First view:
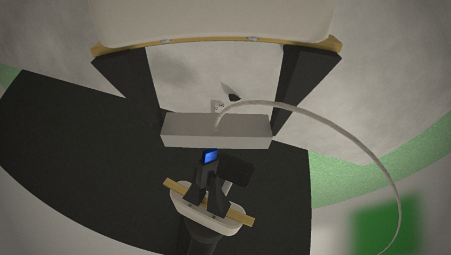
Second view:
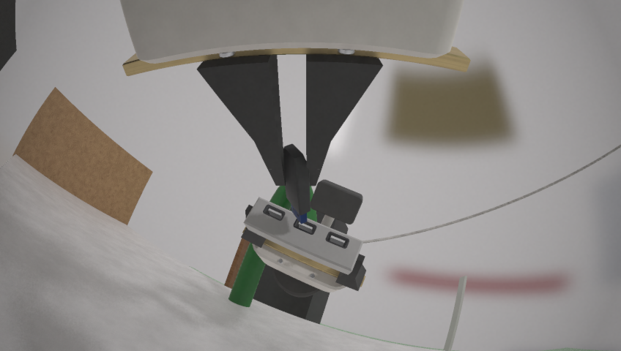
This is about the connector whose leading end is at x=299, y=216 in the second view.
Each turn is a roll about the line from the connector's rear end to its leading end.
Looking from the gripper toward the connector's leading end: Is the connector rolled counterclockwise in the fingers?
Yes
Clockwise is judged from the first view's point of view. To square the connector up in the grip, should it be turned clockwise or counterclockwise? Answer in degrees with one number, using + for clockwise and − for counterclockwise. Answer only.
-31
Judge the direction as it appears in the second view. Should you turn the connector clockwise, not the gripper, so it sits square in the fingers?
Yes
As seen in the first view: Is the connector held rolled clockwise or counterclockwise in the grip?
Clockwise
